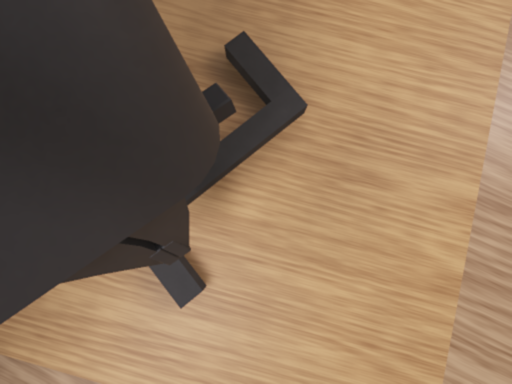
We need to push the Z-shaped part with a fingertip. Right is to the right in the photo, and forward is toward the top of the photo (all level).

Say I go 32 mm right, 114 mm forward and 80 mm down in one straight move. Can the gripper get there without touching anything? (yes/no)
no
